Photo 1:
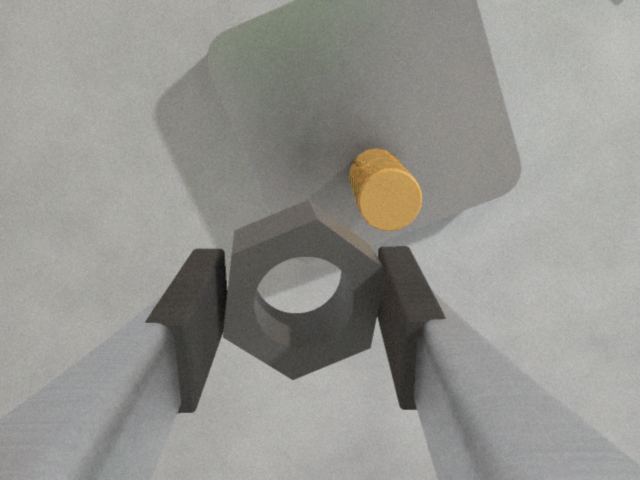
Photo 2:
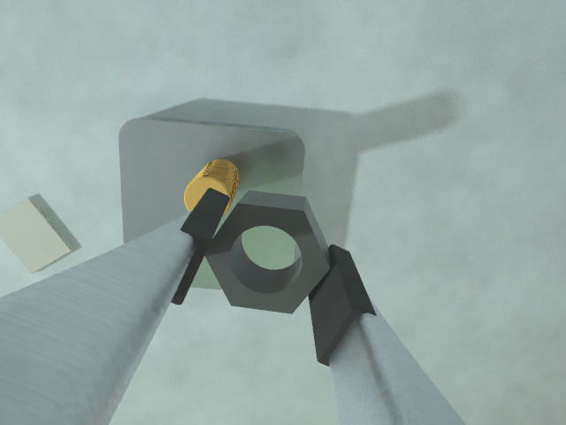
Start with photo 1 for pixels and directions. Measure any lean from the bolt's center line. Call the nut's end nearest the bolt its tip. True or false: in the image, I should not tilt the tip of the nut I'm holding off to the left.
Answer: True
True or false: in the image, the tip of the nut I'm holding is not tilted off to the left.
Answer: False
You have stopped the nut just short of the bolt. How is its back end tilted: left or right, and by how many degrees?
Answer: Right, 6°
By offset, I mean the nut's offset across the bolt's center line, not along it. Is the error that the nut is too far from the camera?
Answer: Yes
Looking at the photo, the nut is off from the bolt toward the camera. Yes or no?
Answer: No
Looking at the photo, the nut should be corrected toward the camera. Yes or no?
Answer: Yes
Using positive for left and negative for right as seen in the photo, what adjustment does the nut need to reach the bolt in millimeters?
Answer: -27.9 mm
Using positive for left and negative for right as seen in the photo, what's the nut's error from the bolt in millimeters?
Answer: +27.9 mm
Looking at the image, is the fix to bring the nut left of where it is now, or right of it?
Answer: The fix is to bring it right.
